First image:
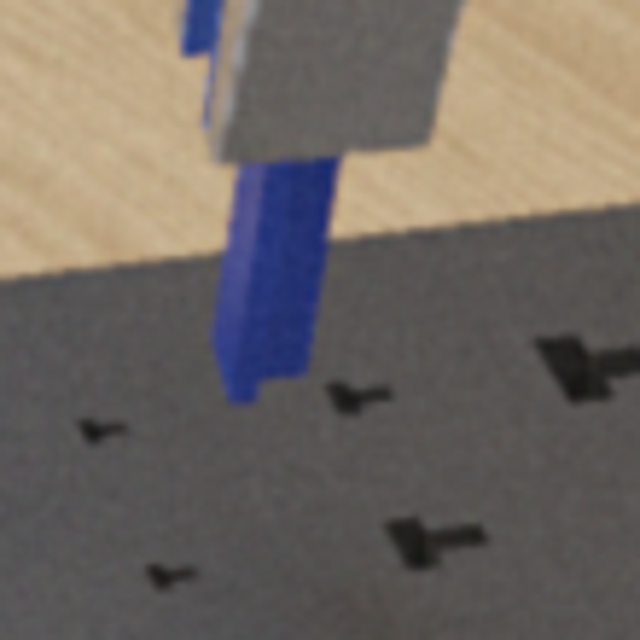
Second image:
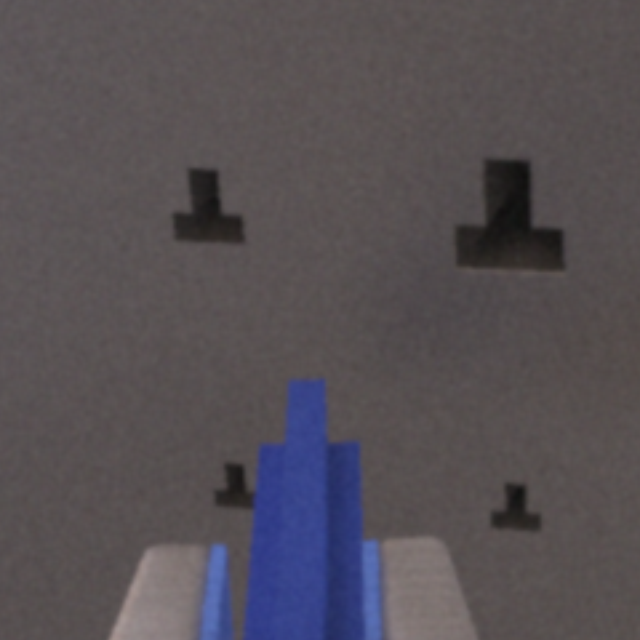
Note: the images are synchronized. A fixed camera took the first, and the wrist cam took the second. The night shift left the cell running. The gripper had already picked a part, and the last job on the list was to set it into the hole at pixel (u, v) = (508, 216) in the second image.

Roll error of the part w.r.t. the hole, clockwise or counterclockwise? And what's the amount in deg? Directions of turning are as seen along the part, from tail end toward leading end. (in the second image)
Clockwise, 2.0 degrees
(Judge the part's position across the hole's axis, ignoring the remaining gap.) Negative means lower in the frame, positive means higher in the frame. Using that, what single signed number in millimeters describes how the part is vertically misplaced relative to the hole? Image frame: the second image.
-16.6 mm
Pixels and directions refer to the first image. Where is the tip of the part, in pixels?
(261, 370)
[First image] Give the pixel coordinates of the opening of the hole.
(440, 537)
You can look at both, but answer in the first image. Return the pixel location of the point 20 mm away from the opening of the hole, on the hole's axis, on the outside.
(447, 382)
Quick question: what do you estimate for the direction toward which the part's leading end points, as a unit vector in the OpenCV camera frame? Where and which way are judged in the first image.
[-0.20, 0.63, 0.75]
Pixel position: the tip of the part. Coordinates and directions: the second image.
(309, 425)
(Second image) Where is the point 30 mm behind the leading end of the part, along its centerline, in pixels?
(304, 578)
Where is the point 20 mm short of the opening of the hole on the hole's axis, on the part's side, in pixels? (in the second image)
(454, 290)
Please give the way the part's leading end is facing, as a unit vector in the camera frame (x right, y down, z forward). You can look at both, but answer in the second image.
[-0.04, -0.49, 0.87]
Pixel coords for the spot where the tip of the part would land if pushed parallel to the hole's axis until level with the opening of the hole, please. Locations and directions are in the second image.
(353, 368)
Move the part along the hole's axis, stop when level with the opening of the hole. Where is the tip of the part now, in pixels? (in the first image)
(259, 479)
